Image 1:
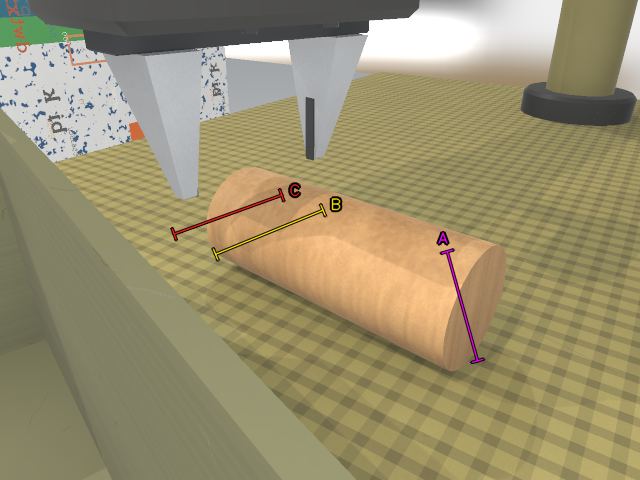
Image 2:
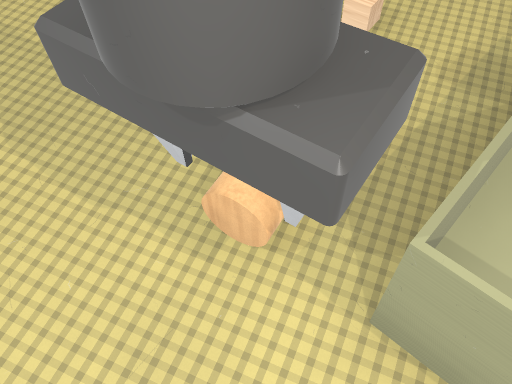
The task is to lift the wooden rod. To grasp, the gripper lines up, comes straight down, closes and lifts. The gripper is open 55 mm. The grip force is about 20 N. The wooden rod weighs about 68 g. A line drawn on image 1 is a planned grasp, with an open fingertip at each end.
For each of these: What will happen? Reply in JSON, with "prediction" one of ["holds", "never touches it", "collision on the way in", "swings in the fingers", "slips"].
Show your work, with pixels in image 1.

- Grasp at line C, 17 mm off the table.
Open fingertips: [174, 234] and [281, 195]
Way in: clear.
Between the pads: nothing. They close 6 mm to the side of it.
Answer: {"prediction": "never touches it"}
